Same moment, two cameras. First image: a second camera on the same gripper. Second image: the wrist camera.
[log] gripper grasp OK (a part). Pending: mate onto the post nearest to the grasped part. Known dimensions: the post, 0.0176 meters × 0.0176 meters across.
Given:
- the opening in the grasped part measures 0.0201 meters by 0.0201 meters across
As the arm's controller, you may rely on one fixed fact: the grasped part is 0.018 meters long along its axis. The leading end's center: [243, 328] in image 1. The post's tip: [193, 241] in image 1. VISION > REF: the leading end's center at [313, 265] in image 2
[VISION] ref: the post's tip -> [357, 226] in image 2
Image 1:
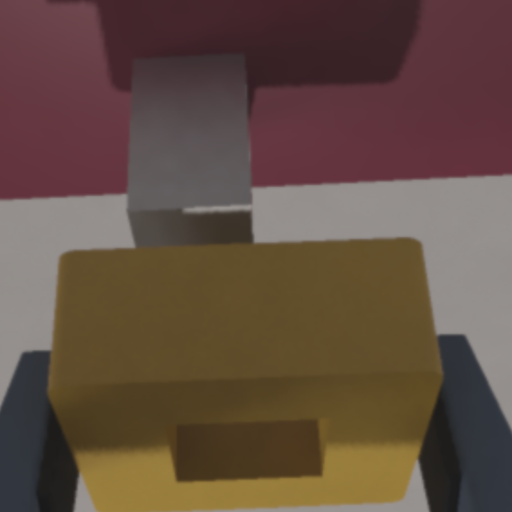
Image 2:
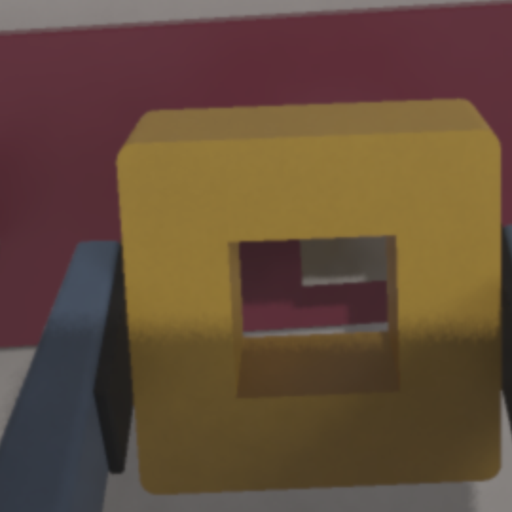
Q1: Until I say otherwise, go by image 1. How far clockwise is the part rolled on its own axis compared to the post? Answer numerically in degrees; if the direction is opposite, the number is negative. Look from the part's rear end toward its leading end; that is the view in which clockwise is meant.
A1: 1
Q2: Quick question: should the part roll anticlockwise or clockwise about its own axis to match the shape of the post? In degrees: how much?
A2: Anticlockwise, 1 degree
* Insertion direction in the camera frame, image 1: [-0.04, -0.82, 0.57]
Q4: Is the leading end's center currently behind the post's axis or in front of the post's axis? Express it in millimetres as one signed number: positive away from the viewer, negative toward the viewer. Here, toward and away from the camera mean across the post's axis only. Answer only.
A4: 0
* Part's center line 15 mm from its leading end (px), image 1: [247, 429]
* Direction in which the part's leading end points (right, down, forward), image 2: [-0.02, -0.18, 0.98]
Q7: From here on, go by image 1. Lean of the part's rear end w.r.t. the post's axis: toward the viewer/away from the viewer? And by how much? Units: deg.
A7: 0 degrees
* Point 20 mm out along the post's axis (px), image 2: [366, 274]
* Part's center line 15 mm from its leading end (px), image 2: [314, 307]
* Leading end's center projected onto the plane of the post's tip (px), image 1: [240, 238]
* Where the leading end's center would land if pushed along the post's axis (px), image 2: [311, 230]
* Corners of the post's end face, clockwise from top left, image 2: [295, 173], [413, 166], [418, 278], [302, 285]
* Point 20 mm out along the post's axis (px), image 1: [194, 364]
